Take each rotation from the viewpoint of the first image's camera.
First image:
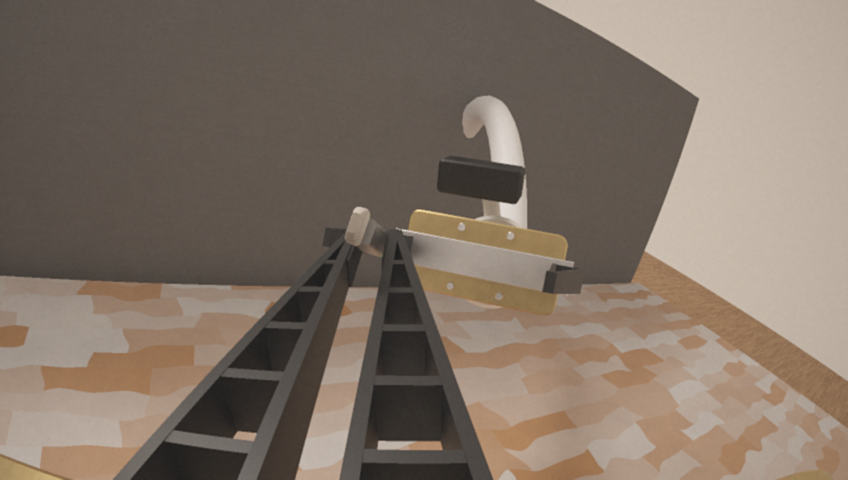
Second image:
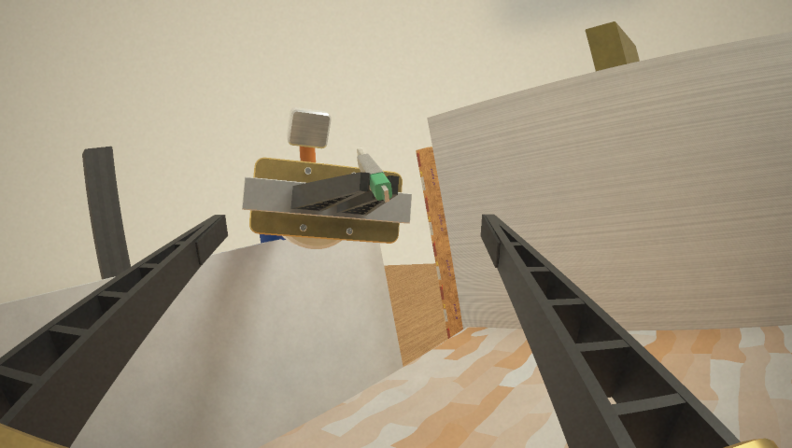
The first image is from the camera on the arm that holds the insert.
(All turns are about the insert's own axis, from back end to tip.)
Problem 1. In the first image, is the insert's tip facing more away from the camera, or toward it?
Away
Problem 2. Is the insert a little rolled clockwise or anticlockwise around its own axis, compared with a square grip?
Clockwise
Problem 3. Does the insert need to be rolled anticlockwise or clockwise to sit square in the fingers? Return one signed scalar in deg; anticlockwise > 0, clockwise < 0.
18
